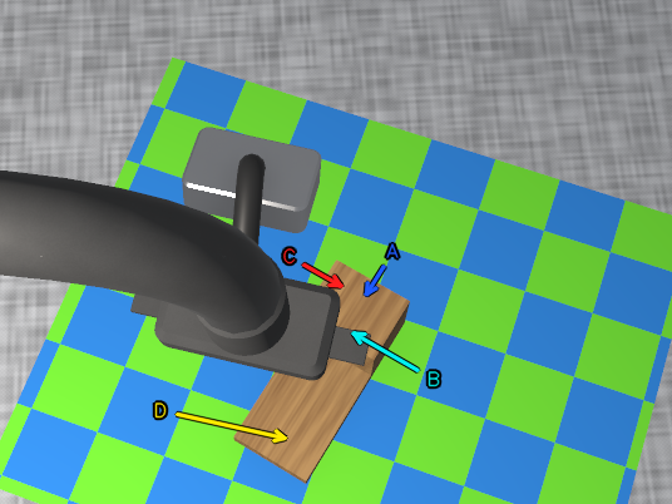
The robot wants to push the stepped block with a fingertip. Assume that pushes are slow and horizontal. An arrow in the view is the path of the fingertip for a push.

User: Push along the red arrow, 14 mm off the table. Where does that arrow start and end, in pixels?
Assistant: From (304, 264) to (340, 285)

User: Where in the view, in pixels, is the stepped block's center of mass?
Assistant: (339, 344)

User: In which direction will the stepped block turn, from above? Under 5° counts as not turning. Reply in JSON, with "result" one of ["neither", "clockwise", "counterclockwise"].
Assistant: {"result": "clockwise"}
